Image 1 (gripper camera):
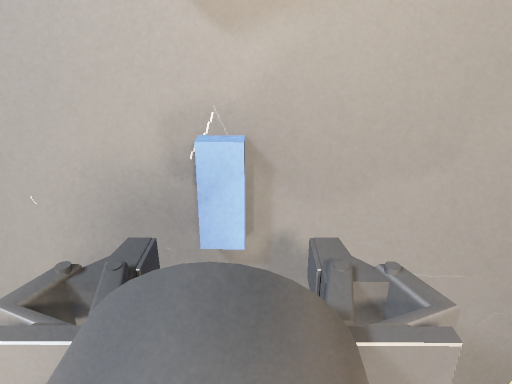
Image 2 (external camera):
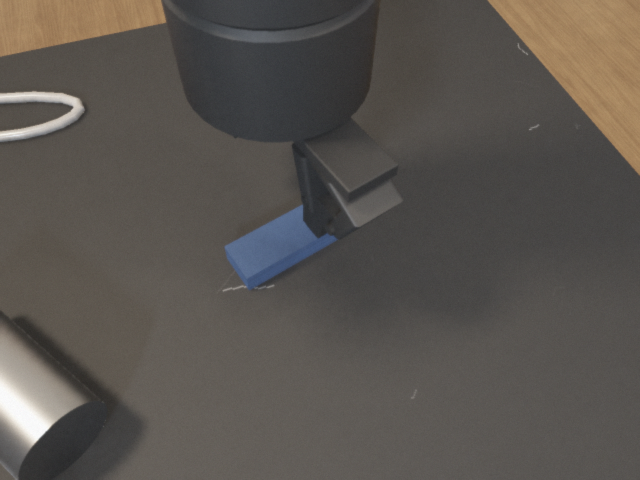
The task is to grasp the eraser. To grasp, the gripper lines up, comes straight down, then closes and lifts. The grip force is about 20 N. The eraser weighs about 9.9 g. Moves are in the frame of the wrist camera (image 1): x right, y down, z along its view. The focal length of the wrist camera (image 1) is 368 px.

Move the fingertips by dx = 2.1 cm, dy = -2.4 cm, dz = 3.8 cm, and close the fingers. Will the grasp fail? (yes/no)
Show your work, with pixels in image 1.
Open fingertips: (225, 191) and (341, 191)
Their height above the table: 0.3 cm
Way in: a finger hits the eraser at (222, 214).
Answer: yes

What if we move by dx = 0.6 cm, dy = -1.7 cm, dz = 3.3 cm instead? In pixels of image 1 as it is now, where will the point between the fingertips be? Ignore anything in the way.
(251, 207)

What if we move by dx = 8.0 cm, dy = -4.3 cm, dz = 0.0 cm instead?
(455, 137)

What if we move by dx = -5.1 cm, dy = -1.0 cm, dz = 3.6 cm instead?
(127, 221)

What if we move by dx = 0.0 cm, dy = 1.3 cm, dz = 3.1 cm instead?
(237, 274)
